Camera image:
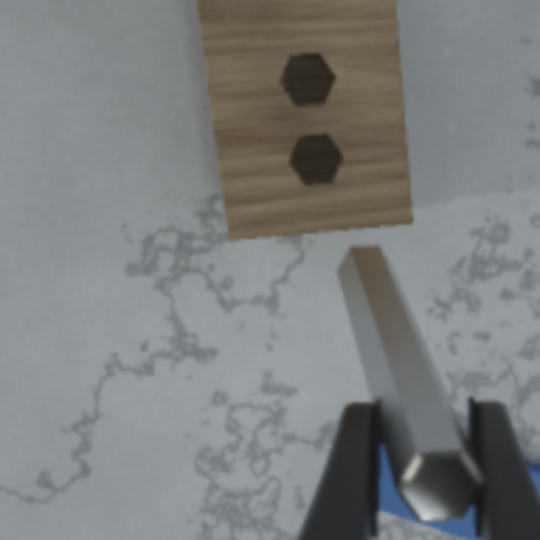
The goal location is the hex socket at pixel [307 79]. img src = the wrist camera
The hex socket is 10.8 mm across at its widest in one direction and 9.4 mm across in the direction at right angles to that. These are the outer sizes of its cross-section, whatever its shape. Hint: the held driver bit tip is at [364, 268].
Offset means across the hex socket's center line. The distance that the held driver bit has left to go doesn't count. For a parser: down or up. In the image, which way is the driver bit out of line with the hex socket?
down

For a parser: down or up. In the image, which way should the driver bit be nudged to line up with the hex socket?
up
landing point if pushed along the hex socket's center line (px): [359, 239]
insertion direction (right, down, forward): [-0.11, -0.32, 0.94]
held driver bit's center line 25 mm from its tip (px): [382, 318]
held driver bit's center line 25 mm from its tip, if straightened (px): [371, 305]

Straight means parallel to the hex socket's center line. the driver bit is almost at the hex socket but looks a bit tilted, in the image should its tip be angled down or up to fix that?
its tip should be angled down.

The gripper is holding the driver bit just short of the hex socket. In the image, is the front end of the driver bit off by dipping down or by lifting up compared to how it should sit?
up

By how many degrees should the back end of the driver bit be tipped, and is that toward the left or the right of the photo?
4°, toward the left.

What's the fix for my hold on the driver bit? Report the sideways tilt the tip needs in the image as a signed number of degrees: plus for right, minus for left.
4°
